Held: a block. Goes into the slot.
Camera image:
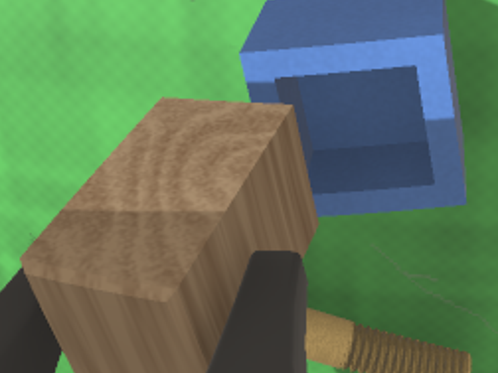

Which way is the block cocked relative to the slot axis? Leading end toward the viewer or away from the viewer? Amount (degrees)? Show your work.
Leading end at [242, 158]
20 mm back along its center line: [161, 282]
If it were straight, that would be at [197, 282]
The difference has a component of 14.1 px away from the viewer
At about 7.99 px/mm, that's 14.1 / 7.99 = 1.8 mm
Its back end leans asin(1.8 / 20) = 5° that way, so its leading end points toward the viewer
=> 5° toward

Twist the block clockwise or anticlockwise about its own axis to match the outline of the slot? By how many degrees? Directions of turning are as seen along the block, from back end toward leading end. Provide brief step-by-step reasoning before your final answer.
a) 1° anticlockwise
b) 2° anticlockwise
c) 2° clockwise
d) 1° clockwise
Across its leading end, its midline runs from [187, 153] to [301, 162]
Matched to the slot, that would run from [188, 155] to [301, 160]
So it's rolled about 2° clockwise
=> b

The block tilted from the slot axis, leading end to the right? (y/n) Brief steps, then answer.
Leading end at [242, 158]
20 mm back along its center line: [161, 282]
If it were straight, that would be at [197, 282]
The difference has a component of 36.3 px to the left
At about 11.63 px/mm, that's 36.3 / 11.63 = 3.1 mm
Its back end leans asin(3.1 / 20) = 9° that way, so its leading end points to the right
=> Yes
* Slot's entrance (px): [356, 133]
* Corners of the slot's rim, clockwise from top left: [274, 77], [416, 65], [435, 184], [302, 195]
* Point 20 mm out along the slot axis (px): [337, 244]
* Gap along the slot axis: 7.9 mm
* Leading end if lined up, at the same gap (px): [349, 172]
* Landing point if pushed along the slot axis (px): [257, 120]
